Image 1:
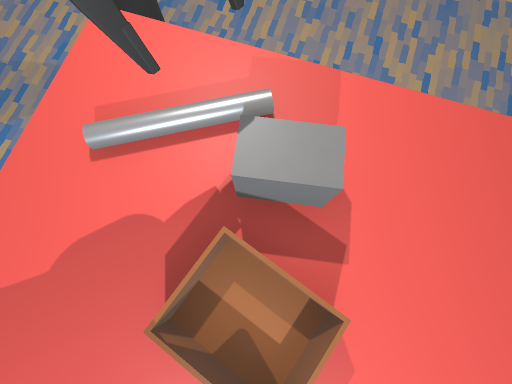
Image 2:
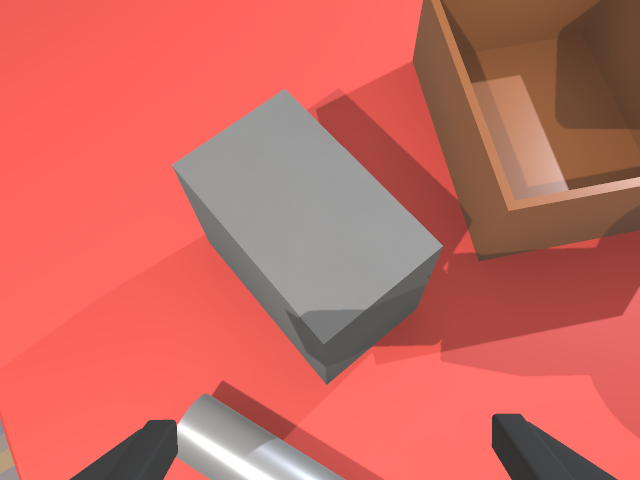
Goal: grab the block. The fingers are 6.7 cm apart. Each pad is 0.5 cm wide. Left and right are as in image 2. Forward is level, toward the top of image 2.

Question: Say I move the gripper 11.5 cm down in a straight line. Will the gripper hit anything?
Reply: Yes.
